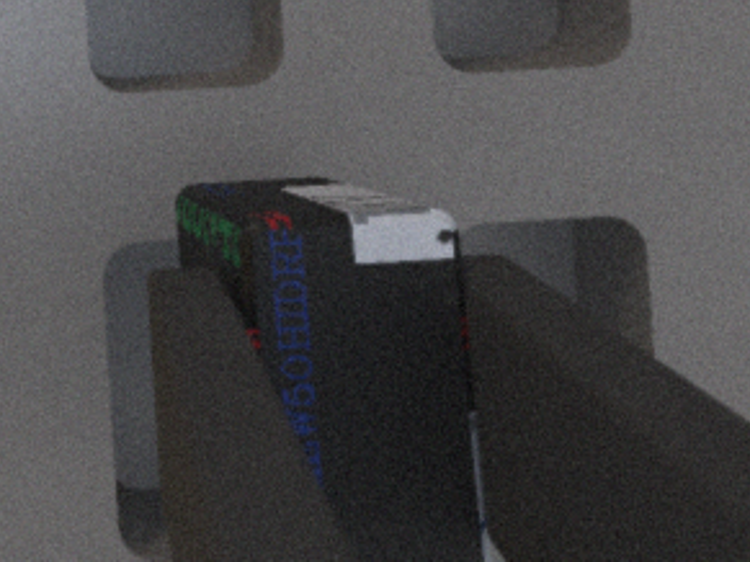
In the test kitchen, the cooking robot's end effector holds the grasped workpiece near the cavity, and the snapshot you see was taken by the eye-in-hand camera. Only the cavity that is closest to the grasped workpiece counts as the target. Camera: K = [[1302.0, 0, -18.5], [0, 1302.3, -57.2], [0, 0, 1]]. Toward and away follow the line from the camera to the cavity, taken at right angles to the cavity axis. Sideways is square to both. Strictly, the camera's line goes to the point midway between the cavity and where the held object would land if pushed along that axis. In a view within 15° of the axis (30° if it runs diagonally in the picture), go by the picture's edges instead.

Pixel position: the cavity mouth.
(208, 398)
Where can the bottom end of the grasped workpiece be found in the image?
(265, 327)
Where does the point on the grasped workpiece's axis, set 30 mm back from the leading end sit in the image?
(339, 393)
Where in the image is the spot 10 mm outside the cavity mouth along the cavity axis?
(221, 430)
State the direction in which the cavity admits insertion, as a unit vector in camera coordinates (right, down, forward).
[0.03, 0.01, 1.00]
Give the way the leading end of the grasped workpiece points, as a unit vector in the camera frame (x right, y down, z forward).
[0.01, 0.11, 0.99]
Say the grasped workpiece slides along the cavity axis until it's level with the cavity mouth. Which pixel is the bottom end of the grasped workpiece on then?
(256, 313)
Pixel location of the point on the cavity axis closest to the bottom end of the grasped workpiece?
(215, 416)
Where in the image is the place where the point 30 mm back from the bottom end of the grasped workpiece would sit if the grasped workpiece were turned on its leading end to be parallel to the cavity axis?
(332, 428)
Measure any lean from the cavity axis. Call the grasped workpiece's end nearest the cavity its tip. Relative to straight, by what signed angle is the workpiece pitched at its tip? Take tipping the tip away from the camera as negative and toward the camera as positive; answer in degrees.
-4°
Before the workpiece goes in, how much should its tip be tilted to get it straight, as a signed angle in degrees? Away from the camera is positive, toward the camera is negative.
-4°
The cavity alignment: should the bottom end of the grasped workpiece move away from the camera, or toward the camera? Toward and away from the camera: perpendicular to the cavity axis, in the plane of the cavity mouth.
away
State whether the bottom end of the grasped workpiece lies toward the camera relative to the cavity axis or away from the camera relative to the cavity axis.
toward
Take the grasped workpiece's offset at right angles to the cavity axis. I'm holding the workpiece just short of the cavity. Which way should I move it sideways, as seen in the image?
Left.
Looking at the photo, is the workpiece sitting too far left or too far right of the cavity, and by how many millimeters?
Too far right, 9.1 mm
